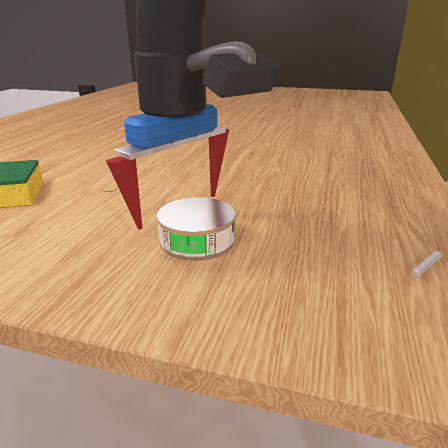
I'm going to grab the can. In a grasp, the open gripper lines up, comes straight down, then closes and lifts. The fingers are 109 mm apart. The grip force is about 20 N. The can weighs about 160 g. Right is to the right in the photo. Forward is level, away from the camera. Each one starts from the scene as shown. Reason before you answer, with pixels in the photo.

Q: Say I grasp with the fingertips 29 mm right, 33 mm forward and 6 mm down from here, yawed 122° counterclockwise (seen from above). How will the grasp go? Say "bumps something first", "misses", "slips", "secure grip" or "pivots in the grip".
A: Open fingertips: (163, 201) and (249, 206)
Their height above the table: 22 mm
Way in: clear.
Between the pads: nothing. They close 8 mm to the side of it.
Answer: misses

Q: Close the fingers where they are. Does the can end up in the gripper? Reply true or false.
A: Open fingertips: (141, 228) and (211, 196)
Their height above the table: 28 mm
Way in: clear.
The fingers overlap it by 7 mm from their tips.
They meet a corner or a slope.
That's too steep for friction to hold.
Answer: false
